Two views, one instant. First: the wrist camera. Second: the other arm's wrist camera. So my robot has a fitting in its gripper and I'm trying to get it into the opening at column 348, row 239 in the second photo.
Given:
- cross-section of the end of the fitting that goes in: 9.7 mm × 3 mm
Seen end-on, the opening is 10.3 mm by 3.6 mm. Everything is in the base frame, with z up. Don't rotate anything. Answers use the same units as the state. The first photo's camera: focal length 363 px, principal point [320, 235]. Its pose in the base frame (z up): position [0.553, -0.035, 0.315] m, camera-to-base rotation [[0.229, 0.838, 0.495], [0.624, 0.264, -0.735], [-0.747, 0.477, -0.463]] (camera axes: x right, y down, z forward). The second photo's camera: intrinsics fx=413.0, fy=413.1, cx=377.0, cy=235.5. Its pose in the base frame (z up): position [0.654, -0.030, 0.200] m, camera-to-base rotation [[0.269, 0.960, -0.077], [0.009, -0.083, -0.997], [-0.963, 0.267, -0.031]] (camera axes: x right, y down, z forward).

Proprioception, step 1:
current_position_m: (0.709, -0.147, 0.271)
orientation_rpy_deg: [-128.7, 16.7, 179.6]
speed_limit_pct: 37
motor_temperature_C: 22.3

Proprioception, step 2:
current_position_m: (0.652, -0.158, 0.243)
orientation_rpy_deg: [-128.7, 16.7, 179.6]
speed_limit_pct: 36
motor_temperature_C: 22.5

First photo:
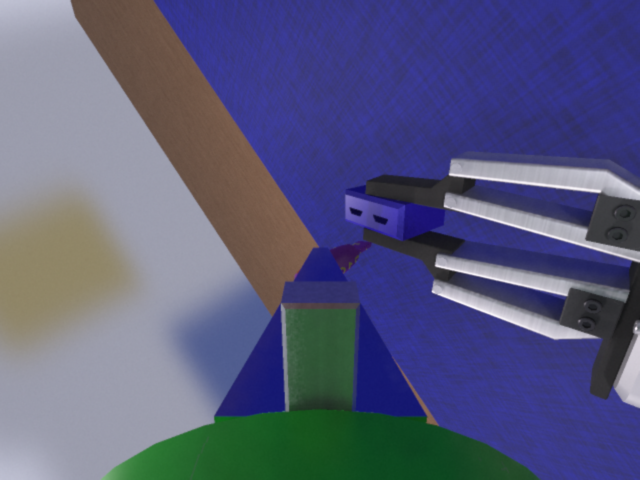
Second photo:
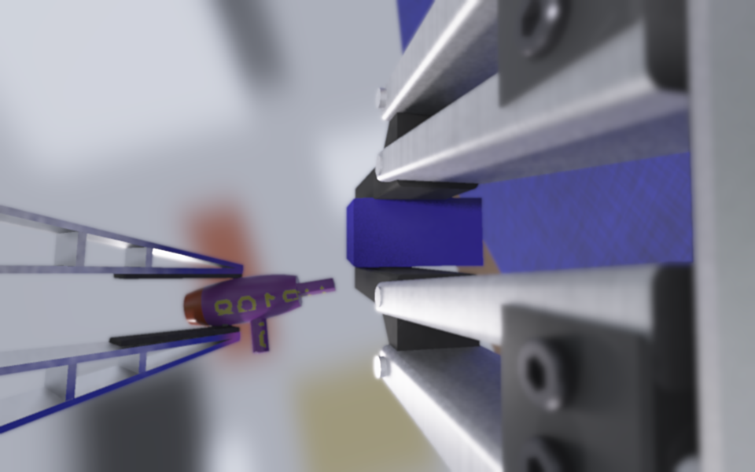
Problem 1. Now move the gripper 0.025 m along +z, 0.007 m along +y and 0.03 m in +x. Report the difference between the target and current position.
(0.030, 0.007, 0.025)
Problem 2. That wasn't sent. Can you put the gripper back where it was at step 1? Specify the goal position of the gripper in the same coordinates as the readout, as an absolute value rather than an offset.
(0.709, -0.147, 0.271)
